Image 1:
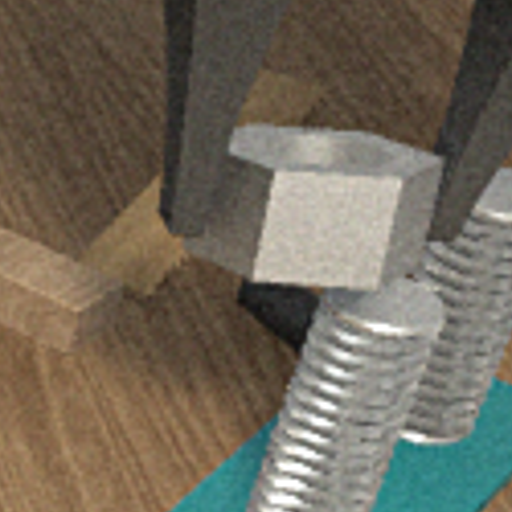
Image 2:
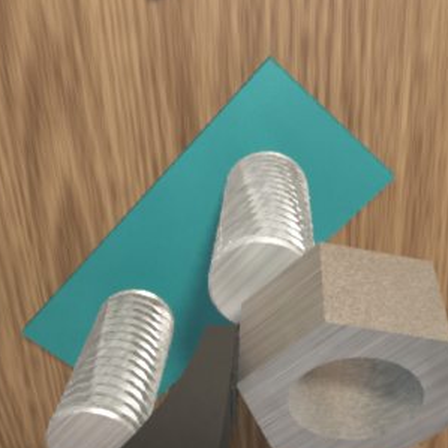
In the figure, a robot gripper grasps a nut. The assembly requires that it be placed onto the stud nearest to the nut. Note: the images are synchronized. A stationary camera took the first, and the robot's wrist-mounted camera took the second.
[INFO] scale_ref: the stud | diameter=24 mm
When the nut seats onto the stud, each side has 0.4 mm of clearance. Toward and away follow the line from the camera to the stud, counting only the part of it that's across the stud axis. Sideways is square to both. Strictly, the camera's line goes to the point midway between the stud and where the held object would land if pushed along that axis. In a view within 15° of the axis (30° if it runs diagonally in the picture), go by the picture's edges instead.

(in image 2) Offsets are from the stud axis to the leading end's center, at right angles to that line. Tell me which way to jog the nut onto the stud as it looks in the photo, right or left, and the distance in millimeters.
Left, 17.3 millimeters

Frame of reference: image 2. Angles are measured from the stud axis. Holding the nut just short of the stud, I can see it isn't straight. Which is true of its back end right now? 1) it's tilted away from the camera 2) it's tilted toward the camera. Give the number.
1

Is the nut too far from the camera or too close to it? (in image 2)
Too far from the camera, by 5.2 mm.
